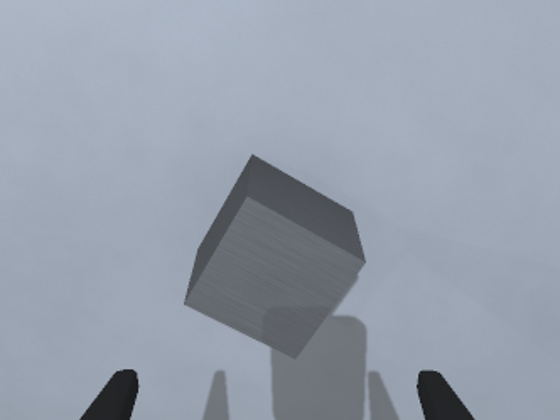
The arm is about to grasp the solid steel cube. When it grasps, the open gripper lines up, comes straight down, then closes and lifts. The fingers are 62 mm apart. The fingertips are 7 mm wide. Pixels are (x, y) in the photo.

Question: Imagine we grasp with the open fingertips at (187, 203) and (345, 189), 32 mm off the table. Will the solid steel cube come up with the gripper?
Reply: No.
